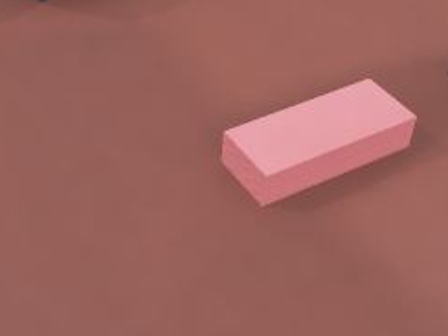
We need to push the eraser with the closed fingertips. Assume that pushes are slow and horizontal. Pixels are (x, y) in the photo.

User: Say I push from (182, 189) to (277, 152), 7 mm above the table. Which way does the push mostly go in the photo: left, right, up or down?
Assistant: right

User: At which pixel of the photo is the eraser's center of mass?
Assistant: (318, 139)

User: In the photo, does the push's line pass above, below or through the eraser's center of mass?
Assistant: Through it

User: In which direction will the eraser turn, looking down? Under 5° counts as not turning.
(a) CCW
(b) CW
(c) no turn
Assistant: c
